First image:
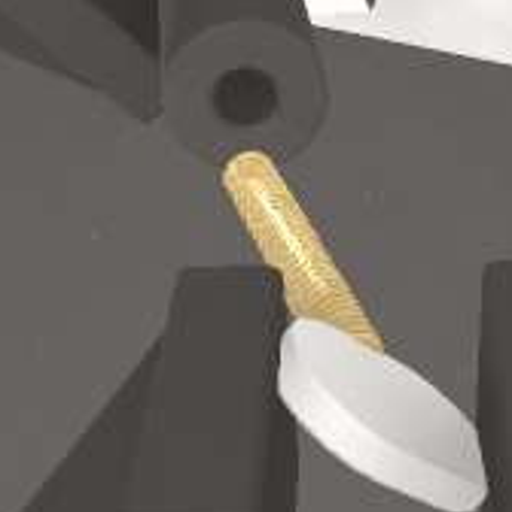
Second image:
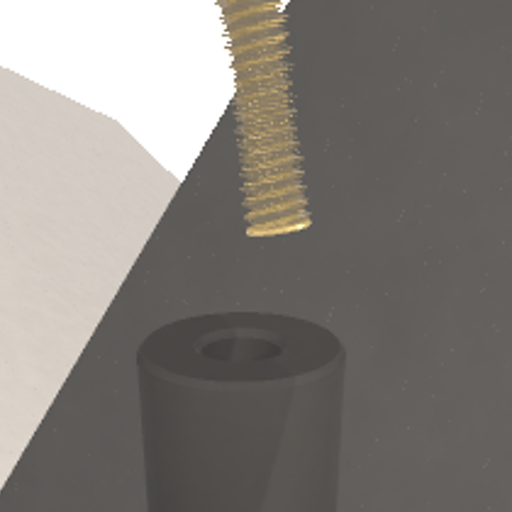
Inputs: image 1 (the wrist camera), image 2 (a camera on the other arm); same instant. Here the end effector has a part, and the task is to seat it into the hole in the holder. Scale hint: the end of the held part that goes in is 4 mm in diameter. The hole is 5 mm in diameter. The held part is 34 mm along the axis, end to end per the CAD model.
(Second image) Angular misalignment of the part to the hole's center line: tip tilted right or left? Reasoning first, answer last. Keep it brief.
Tip at [278, 230]
10 mm back along its center line: [254, 37]
If it were straight, that would be at [282, 35]
The difference has a component of 27.4 px left
At about 18.58 px/mm, that's 27.4 / 18.58 = 1.5 mm
Its rear end leans asin(1.5 / 10) = 9° that way, so its tip points right
Final answer: Right

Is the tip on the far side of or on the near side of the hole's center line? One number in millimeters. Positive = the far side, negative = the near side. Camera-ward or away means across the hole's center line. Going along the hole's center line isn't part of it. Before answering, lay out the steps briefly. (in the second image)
The second image: tip at [278, 230], hole at [241, 344]
The first image: tip at [248, 173], hole at [246, 100]
Let g be the gap along the axis, d the offset away from the second image's camera, and s the offset to the right in the second image
s ≈ 2.2 mm
In the second image it looks 6.5 mm out along the axis: 0.94 g + 0.34 d - 0.01 s = 6.5
In the first image it looks -0.7 mm across the axis (right is positive): 0.61 d - 0.79 s = -0.7
Solving: g = 6.3 mm, d = 1.7 mm
Final answer: +1.7

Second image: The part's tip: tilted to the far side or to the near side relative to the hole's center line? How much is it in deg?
Near side, 8 degrees
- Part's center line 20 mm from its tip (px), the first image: [336, 328]
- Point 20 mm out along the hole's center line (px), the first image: [268, 242]
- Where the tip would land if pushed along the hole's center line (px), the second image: [277, 334]
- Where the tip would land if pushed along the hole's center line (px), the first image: [242, 133]

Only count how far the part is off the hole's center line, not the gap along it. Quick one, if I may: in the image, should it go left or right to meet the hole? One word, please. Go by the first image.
right
